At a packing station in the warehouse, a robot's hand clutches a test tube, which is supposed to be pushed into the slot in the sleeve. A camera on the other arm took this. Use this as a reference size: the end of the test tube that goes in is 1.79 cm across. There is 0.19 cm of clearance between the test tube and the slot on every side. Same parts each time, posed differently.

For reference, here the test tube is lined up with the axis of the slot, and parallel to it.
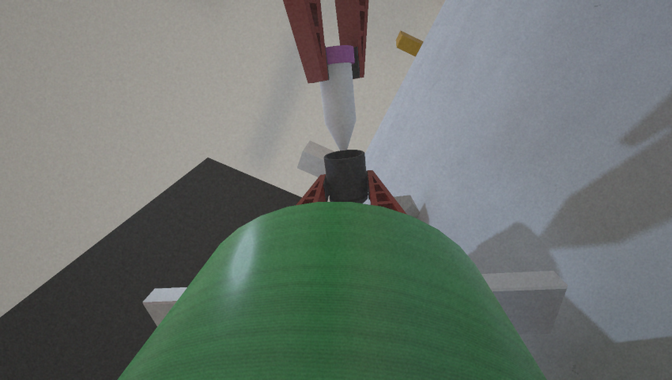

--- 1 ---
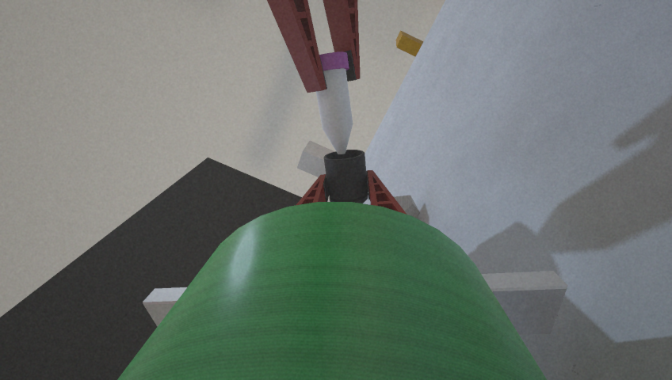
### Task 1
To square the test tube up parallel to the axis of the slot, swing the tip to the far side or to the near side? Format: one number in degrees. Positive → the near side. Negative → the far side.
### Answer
-2
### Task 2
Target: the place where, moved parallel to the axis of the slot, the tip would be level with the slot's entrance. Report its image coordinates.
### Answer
(341, 154)
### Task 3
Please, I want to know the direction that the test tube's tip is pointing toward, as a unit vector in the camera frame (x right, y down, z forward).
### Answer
[0.15, 0.94, 0.31]
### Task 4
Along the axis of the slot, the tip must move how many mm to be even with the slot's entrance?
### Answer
0.3 mm

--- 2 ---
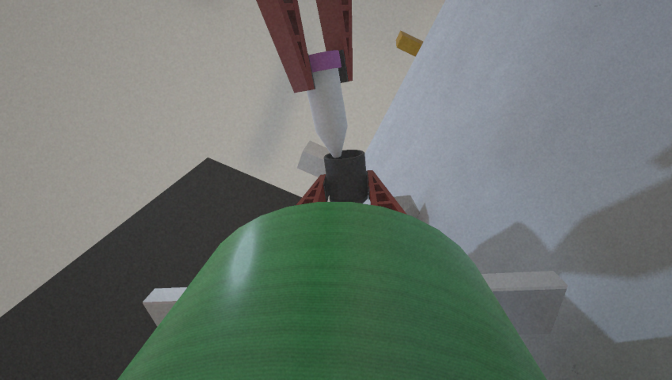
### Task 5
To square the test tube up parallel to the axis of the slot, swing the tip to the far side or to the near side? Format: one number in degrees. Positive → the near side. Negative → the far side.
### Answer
3
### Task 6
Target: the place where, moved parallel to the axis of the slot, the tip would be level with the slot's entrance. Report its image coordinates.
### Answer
(337, 157)
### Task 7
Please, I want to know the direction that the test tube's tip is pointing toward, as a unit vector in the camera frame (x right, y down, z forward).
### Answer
[0.18, 0.90, 0.39]
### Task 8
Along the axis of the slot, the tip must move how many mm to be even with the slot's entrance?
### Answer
0.4 mm

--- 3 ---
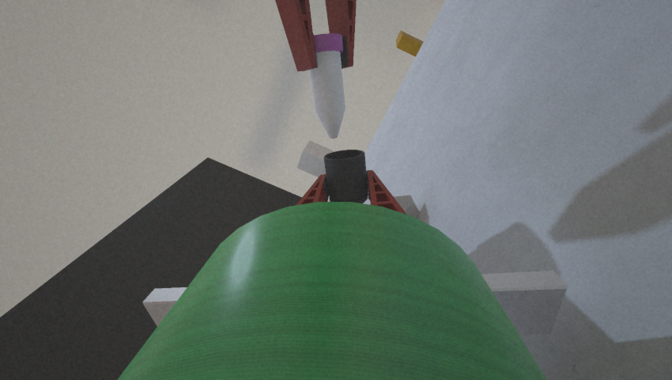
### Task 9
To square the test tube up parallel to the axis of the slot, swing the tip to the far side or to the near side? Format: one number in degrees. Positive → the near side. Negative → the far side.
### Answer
0
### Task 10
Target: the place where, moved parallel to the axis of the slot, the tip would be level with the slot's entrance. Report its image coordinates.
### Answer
(335, 153)
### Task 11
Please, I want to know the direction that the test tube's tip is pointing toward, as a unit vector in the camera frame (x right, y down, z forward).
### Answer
[0.12, 0.93, 0.34]
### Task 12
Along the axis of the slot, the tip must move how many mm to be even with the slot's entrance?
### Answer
9.5 mm

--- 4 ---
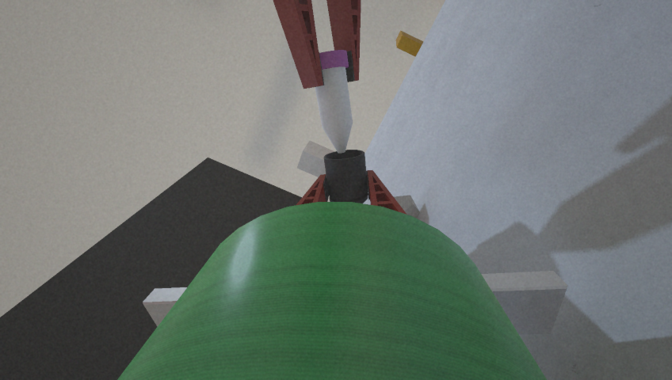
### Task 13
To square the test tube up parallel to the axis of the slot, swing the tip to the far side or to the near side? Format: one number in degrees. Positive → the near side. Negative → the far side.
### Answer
0
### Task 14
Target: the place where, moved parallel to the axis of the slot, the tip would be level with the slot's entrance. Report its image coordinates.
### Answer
(341, 154)
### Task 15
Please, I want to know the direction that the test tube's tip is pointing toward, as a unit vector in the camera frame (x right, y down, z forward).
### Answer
[0.16, 0.93, 0.34]
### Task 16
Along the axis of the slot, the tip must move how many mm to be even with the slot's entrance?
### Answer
1.1 mm

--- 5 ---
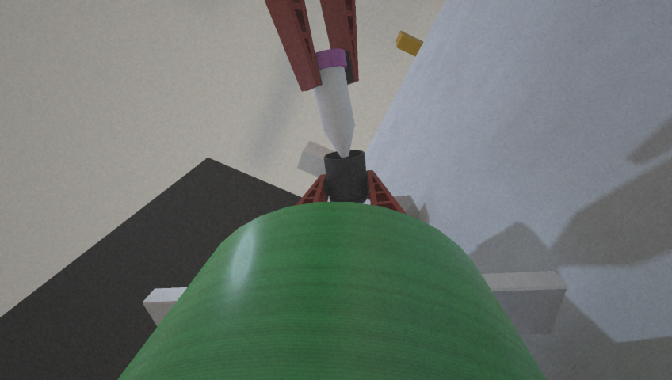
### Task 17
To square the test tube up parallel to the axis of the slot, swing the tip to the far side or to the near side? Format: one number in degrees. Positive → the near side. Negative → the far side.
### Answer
-5
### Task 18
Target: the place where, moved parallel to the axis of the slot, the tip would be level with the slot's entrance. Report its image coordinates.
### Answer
(345, 157)
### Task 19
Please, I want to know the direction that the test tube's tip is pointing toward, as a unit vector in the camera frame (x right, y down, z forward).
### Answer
[0.21, 0.95, 0.25]
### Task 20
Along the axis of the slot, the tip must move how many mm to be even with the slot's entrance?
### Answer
0.5 mm

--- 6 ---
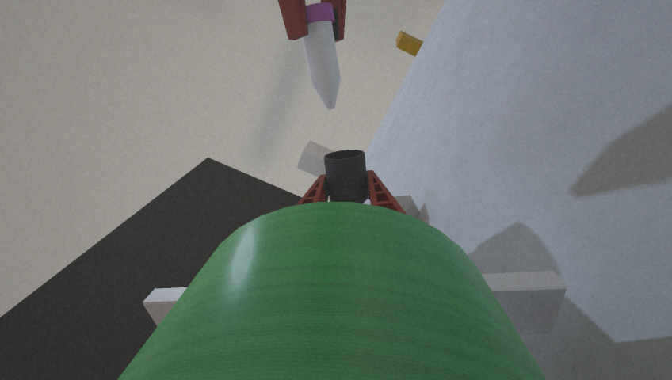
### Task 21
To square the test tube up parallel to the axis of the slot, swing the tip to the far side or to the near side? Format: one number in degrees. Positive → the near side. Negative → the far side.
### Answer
4
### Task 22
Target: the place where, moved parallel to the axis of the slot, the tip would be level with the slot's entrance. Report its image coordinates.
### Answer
(336, 149)
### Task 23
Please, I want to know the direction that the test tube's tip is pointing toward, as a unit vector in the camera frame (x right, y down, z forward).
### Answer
[0.18, 0.90, 0.40]
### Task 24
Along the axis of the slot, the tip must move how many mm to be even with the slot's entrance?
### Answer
25.5 mm

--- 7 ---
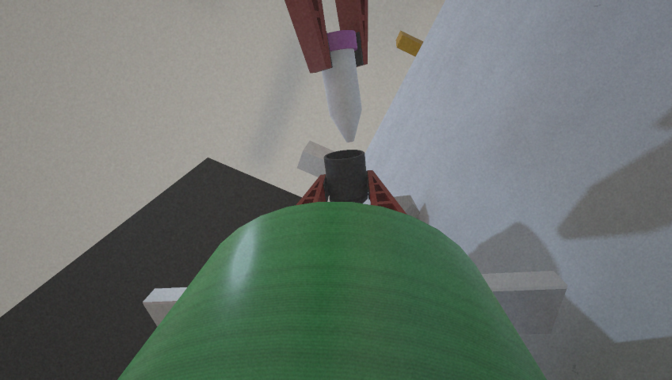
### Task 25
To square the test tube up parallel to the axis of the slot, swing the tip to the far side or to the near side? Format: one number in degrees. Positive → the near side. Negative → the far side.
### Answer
0
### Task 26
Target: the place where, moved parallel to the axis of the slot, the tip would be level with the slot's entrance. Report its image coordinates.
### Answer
(351, 155)
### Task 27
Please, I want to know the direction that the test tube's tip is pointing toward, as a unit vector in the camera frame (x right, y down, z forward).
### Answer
[0.17, 0.92, 0.34]
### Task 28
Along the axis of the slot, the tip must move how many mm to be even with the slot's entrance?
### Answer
7.9 mm
